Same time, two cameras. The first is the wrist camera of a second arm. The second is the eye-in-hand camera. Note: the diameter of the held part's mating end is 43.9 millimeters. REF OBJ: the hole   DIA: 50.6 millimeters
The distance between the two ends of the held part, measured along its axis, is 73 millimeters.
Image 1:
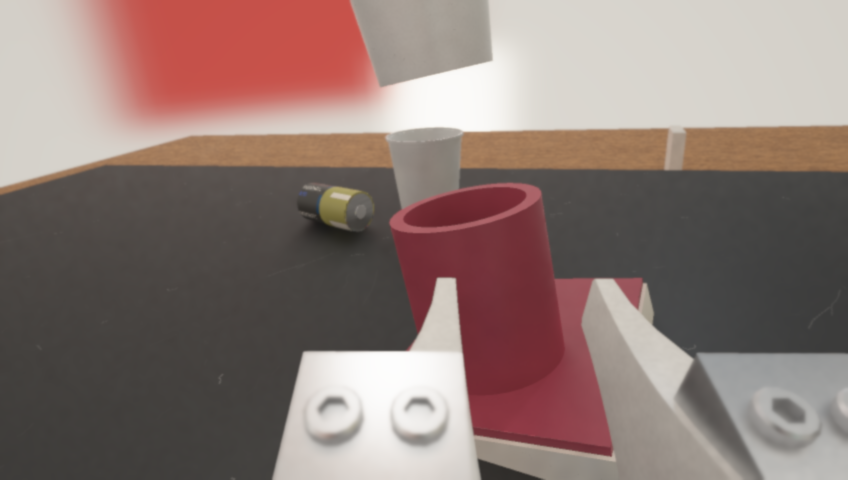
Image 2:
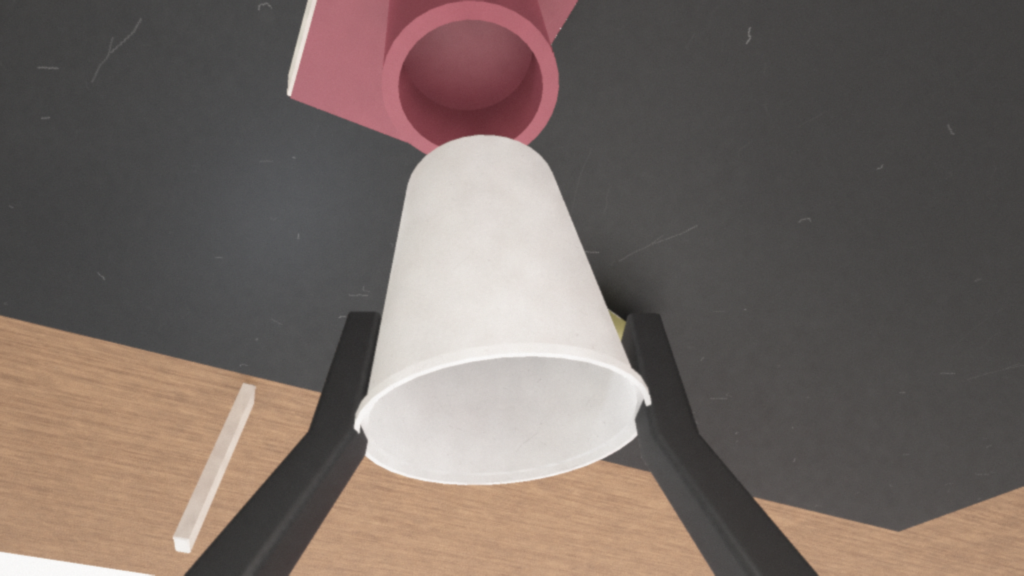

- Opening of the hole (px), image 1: [463, 205]
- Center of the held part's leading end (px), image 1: [435, 74]
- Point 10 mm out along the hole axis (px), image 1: [458, 181]
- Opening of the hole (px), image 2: [471, 93]
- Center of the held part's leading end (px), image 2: [481, 198]
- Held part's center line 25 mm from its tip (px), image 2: [488, 261]
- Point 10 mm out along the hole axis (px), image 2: [473, 109]
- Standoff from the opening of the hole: 52 mm
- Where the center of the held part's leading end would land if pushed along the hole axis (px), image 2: [472, 101]
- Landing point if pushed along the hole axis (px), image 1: [462, 203]
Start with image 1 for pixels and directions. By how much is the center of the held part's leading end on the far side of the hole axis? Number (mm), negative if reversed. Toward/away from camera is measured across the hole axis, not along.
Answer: 3
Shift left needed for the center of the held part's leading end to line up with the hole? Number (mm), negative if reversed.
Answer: 0
